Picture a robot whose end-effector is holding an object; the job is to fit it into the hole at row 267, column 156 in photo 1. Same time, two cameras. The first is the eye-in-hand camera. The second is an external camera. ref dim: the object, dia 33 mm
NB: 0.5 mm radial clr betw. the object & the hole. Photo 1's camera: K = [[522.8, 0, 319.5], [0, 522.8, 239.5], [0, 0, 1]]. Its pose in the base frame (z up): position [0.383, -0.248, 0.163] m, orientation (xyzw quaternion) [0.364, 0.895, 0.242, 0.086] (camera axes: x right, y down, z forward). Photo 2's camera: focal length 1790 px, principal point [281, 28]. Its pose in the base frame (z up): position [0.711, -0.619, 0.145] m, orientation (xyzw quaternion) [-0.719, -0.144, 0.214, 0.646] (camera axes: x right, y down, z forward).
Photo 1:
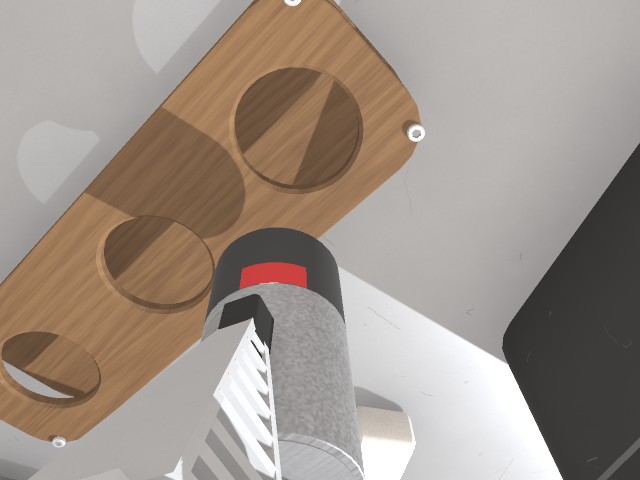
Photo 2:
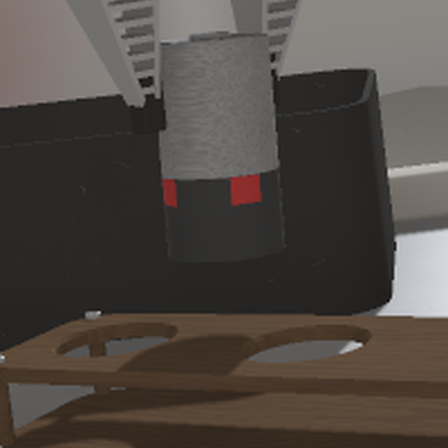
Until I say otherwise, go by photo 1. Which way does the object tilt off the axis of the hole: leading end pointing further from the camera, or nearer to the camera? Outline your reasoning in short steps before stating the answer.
Leading end at [277, 279]
30 mm back along its center line: [274, 361]
If it were straight, that would be at [270, 356]
The difference has a component of 4.4 px further from the camera
At about 3.53 px/mm, that's 4.4 / 3.53 = 1.2 mm
Its rear end leans asin(1.2 / 30) = 2° that way, so its leading end points nearer to the camera
Final answer: Nearer
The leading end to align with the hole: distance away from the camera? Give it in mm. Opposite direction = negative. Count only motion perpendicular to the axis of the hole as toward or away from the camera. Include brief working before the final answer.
Photo 1: leading end at [277, 279], hole at [156, 267]
Photo 2: leading end at [227, 252], hole at [304, 343]
Let g be the gap along the axis, d the offset away from photo 1's camera, and s the offset to the right in photo 1
s ≈ 33.7 mm
In photo 1 it looks -9.2 mm out along the axis: 0.59 g + 0.8 d - 0.14 s = -9.2
In photo 2 it looks 27.5 mm out along the axis: 0.97 g - 0.01 d + 0.25 s = 27.5
Solving: g = 19.5 mm, d = -20.0 mm
Final answer: 20.0
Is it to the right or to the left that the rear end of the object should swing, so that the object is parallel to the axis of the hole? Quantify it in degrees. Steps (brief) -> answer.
Leading end at [277, 279]
30 mm back along its center line: [274, 361]
If it were straight, that would be at [270, 356]
The difference has a component of 5.2 px to the right
At about 4.52 px/mm, that's 5.2 / 4.52 = 1.2 mm
Its rear end leans asin(1.2 / 30) = 2° that way, so its leading end points to the left
Final answer: Left, 2°
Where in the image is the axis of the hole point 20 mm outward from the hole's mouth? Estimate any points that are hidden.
[138, 307]
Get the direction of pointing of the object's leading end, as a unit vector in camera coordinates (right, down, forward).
[-0.05, -0.54, 0.84]
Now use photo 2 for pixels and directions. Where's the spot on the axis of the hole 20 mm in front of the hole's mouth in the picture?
[295, 268]
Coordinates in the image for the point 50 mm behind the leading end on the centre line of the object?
[212, 76]
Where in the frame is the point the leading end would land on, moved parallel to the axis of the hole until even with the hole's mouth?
[235, 320]
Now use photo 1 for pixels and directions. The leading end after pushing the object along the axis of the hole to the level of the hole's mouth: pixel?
[280, 242]
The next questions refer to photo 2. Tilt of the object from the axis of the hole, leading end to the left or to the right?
Left
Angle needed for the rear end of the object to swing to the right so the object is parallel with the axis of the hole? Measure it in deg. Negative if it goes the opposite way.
-3
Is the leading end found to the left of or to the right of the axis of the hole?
Left
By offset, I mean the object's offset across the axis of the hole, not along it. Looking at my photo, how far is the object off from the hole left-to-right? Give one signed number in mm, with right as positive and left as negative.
-17.8 mm
